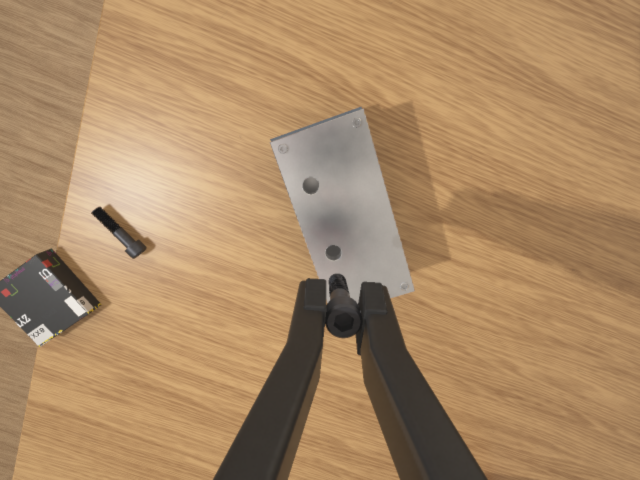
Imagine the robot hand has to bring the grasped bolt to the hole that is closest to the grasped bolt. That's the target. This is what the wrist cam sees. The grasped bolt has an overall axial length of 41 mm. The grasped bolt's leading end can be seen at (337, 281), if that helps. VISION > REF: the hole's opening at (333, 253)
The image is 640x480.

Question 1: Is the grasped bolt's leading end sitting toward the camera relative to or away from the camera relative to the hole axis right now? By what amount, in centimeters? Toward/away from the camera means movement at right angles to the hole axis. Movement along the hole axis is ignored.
0.16 cm toward

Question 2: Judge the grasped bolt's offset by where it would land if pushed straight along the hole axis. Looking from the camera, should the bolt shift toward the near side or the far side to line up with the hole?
Far side

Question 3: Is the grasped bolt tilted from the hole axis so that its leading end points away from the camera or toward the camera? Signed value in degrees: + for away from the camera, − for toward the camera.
+3

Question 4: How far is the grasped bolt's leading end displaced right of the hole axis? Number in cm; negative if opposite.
+0.03

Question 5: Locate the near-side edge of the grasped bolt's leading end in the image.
(336, 273)

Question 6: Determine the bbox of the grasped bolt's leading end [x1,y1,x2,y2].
[328, 273, 345, 289]

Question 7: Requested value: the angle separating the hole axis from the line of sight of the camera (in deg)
17

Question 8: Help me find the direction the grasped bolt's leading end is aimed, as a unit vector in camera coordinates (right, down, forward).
[0.01, -0.23, 0.97]

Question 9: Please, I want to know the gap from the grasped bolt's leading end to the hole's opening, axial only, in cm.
4.78

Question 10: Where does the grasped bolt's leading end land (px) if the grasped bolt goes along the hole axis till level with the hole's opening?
(333, 250)
